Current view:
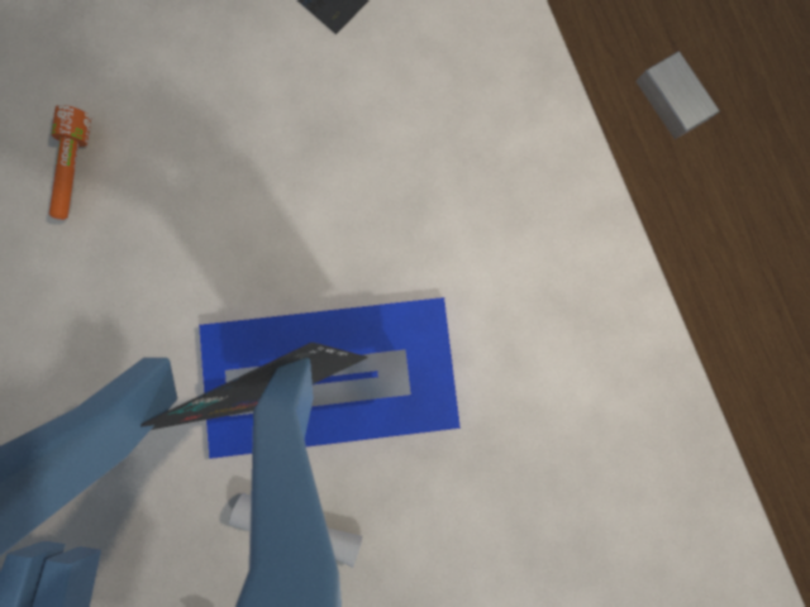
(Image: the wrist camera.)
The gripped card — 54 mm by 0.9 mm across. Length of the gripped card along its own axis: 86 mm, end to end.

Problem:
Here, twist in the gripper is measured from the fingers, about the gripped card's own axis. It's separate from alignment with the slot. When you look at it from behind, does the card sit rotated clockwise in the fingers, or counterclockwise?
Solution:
counterclockwise
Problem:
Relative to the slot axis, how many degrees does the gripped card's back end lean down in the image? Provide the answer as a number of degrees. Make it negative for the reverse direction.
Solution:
-5
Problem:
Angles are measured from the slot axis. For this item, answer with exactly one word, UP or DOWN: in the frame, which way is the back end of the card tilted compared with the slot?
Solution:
UP
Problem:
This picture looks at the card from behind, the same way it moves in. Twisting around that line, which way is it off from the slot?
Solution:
Counterclockwise.
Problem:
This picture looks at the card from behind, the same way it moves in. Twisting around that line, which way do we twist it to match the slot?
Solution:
Clockwise.
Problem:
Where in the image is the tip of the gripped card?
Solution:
(313, 383)
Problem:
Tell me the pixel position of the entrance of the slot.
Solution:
(316, 381)
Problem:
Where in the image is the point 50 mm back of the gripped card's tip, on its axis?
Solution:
(270, 385)
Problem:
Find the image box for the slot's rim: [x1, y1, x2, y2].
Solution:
[254, 370, 378, 391]
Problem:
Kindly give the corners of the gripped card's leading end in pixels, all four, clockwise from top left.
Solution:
(261, 406), (364, 357), (365, 359), (262, 408)
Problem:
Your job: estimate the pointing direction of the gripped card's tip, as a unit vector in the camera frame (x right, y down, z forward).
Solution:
[0.08, 0.16, 0.98]
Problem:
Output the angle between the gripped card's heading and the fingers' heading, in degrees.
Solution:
30°
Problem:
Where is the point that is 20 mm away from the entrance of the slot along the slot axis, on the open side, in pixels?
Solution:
(308, 385)
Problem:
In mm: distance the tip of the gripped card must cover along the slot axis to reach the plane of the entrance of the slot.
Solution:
Can't tell exactly from nearly end-on: about 0 to 13 mm. A side view would help.
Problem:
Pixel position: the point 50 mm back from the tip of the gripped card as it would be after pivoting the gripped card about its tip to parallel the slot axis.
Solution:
(285, 397)
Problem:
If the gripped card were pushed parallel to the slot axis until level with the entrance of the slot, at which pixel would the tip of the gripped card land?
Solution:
(315, 382)
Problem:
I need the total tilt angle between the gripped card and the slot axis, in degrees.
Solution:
8°
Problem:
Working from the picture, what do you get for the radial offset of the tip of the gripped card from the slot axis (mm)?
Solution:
0.9 mm
